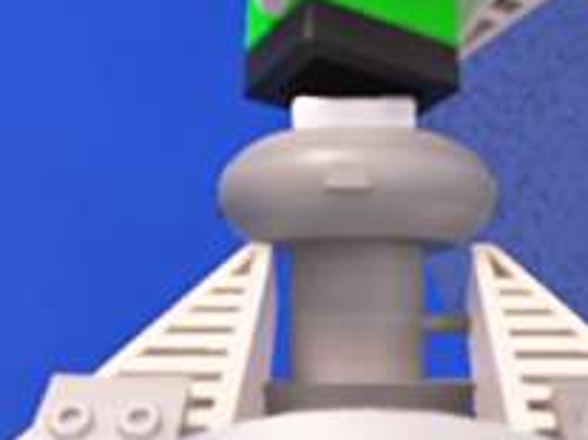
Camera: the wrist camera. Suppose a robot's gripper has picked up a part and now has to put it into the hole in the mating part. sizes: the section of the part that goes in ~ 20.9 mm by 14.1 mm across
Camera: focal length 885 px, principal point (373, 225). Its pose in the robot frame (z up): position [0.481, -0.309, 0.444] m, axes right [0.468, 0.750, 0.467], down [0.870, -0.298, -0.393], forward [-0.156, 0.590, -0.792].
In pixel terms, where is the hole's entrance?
(350, 92)

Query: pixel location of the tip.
(357, 109)

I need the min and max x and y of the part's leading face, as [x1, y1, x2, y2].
[297, 98, 411, 120]

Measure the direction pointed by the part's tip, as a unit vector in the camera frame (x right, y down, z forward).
[0.00, -0.99, 0.15]

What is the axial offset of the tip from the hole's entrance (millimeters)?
4.6 mm

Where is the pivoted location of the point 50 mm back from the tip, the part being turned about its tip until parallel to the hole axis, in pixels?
(353, 384)

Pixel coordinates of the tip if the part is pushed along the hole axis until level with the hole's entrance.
(357, 87)

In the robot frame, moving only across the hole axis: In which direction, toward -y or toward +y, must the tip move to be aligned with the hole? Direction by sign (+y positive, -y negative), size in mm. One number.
0.0

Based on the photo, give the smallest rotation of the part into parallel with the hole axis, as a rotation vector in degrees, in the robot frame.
[-5, -8, -5]

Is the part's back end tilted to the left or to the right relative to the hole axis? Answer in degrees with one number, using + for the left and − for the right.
-1

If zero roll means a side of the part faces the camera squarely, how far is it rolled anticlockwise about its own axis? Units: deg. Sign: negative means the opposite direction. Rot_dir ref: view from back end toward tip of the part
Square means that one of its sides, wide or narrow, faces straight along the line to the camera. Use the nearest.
4

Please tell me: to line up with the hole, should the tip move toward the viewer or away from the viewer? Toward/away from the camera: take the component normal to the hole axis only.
away

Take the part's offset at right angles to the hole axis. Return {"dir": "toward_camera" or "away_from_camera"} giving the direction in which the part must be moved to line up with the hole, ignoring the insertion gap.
{"dir": "away_from_camera"}

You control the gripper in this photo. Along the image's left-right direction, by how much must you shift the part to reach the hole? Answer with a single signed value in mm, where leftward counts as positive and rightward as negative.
+1.3 mm

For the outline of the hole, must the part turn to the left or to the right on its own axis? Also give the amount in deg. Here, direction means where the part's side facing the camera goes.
right, 36°

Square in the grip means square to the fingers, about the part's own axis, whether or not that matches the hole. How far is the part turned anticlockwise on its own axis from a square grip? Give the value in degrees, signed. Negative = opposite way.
3

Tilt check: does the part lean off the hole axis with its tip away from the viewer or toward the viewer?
toward

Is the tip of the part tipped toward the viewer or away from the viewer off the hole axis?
toward

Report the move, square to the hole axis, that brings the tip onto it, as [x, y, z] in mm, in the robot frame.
[-0.3, 0.0, -2.5]
